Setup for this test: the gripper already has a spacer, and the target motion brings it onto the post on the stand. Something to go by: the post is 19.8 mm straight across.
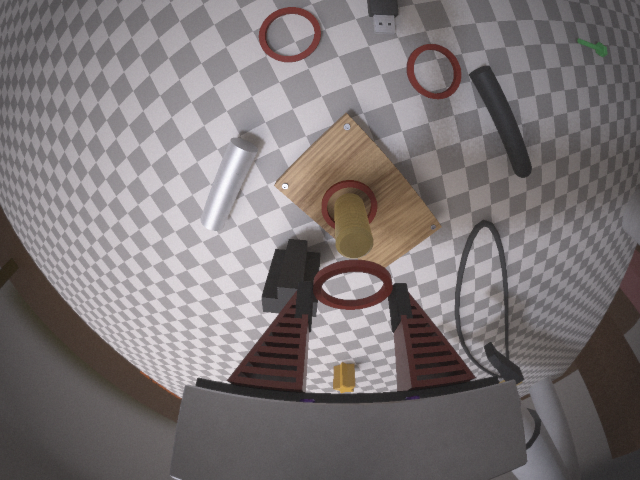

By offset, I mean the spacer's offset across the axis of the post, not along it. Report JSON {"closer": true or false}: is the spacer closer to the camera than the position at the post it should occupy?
{"closer": false}
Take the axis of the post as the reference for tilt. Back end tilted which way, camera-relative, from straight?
Away from the camera.
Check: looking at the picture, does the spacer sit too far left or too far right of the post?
Too far left
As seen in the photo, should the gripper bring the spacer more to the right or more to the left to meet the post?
It should bring it more to the right.
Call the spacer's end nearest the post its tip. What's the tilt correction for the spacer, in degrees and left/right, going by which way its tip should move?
2° left
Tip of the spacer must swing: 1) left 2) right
1
